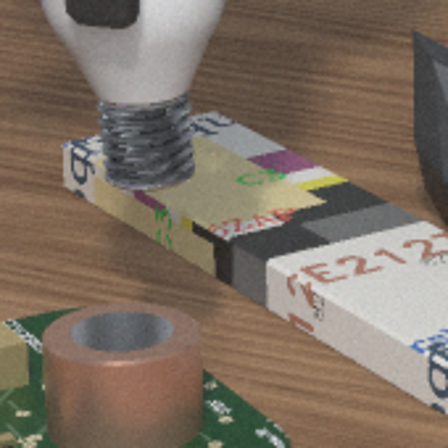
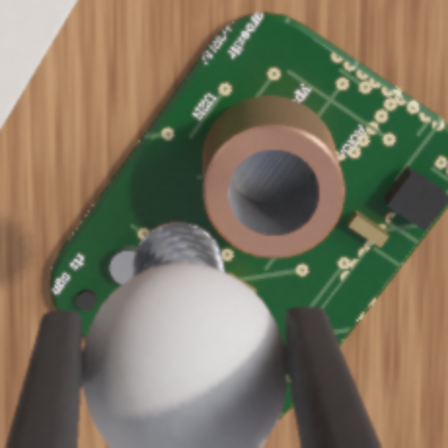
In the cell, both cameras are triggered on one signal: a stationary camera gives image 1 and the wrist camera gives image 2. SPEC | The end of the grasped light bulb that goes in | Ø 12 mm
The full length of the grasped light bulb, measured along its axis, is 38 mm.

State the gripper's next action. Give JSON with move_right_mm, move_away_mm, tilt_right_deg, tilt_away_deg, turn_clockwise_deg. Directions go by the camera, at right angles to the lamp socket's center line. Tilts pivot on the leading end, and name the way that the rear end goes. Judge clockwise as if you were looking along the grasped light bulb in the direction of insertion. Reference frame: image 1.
{"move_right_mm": -4.2, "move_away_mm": -13.1, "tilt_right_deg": 3, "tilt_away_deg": 1, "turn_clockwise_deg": 0}
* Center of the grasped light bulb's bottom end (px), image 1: (150, 176)
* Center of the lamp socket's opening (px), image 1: (122, 331)
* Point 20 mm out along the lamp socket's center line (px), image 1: (116, 183)
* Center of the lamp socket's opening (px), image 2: (273, 193)
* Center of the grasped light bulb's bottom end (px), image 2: (177, 262)
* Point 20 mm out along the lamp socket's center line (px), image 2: (282, 254)
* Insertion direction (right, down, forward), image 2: [0.05, -0.17, 0.98]
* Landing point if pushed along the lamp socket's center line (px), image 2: (178, 213)
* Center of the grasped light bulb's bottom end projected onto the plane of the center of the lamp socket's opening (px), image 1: (154, 290)
